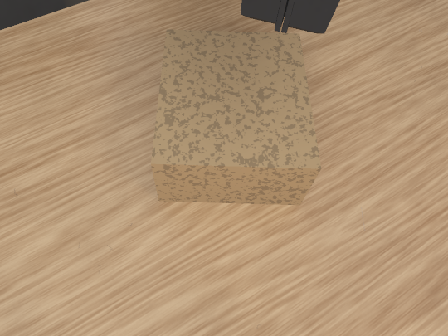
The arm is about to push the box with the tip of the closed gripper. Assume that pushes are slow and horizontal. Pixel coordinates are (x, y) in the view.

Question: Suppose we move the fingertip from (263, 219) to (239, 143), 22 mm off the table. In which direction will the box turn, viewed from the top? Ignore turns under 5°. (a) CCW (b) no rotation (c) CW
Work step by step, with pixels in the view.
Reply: In the view, it goes mostly up.
The center of mass is at (231, 114).
The push's line passes through the center of mass.
Pushing up, through the center of mass, slides it with almost no turn.
Answer: b
